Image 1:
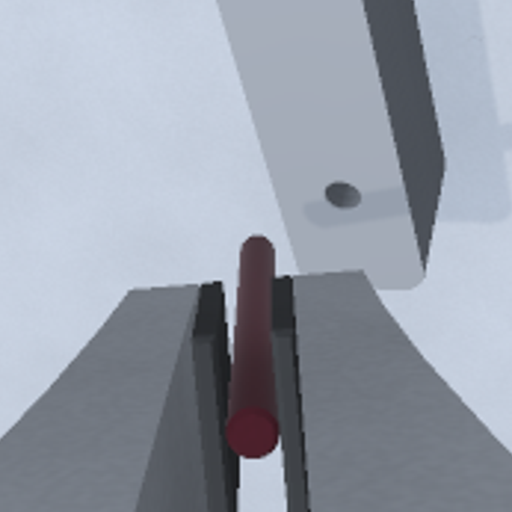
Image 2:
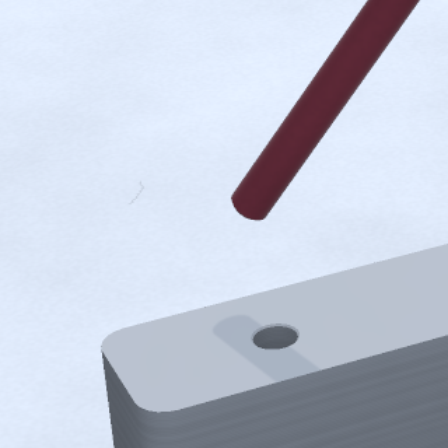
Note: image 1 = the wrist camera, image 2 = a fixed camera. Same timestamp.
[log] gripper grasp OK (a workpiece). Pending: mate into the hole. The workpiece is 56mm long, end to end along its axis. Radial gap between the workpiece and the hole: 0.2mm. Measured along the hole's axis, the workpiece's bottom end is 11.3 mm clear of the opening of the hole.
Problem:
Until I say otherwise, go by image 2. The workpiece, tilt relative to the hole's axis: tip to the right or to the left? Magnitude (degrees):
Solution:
left, 32°
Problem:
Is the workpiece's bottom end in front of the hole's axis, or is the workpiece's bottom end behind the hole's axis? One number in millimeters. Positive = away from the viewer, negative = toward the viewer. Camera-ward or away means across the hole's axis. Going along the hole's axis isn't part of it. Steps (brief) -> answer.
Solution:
Image 2: tip at (247, 208), hole at (275, 336)
Image 1: tip at (257, 251), hole at (343, 196)
Let g be the gap along the axis, d the offset away from image 2's camera, and s the offset to the right in image 2
s ≈ -1.8 mm
In image 2 it looks 14.3 mm out along the axis: 0.85 g + 0.53 d = 14.3
In image 1 it looks -8.6 mm across the axis (right is positive): -1.0 d - 0.09 s = -8.6
Solving: g = 11.4 mm, d = 8.8 mm
Answer: 8.8
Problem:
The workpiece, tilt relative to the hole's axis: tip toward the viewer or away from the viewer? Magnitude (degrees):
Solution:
away, 12°
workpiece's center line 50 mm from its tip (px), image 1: (253, 404)
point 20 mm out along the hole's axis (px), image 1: (310, 309)
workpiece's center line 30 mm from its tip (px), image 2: (386, 10)
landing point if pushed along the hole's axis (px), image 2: (255, 296)
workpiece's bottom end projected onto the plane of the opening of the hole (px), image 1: (278, 191)
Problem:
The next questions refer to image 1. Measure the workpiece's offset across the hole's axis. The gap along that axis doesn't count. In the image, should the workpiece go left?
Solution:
No
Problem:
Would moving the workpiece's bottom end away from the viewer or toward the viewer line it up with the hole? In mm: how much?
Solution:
toward, 2.9 mm
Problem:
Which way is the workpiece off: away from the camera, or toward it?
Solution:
away
